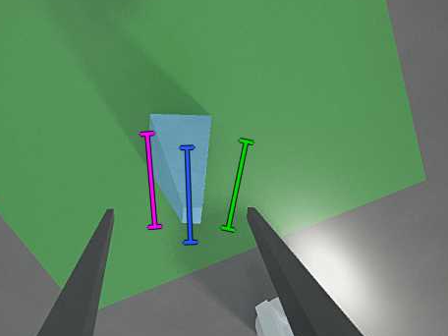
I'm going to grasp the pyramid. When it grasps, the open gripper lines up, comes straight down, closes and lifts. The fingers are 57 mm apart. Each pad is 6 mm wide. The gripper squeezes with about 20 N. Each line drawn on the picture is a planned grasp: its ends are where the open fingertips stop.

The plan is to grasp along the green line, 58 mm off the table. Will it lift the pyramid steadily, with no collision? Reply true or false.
false
